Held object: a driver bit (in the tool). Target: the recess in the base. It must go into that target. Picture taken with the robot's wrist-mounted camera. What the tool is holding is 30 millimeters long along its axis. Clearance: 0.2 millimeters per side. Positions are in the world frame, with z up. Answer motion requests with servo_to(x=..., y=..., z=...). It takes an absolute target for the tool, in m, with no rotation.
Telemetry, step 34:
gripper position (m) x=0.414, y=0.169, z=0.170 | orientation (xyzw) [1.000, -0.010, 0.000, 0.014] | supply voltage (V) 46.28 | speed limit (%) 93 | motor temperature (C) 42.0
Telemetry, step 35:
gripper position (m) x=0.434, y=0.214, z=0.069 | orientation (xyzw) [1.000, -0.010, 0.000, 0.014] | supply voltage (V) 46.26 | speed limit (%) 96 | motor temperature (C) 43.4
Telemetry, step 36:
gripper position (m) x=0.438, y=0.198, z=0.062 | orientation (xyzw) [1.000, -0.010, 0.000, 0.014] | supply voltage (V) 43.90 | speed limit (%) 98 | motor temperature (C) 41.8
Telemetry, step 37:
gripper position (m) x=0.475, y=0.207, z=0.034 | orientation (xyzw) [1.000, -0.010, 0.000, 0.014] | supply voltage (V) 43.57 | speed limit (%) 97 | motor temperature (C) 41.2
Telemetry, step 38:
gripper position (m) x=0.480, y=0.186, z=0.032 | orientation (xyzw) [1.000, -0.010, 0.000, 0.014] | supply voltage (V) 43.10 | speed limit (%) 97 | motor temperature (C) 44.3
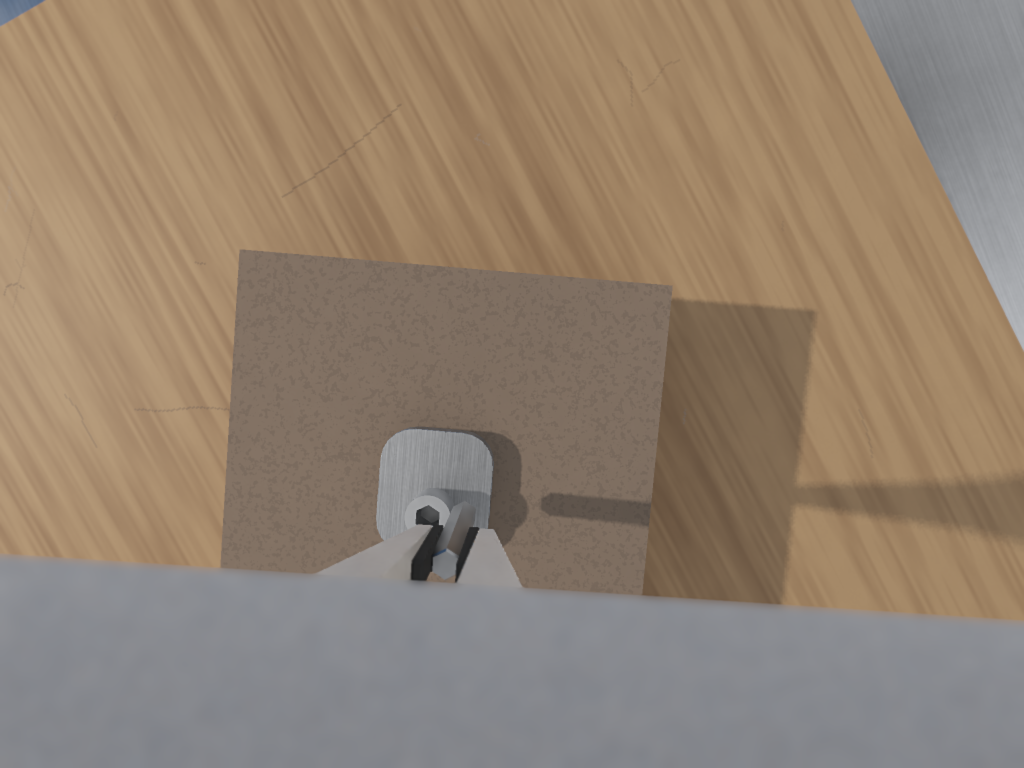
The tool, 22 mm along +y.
servo_to(x=0.480, y=0.208, z=0.032)
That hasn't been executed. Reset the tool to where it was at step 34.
servo_to(x=0.414, y=0.169, z=0.170)
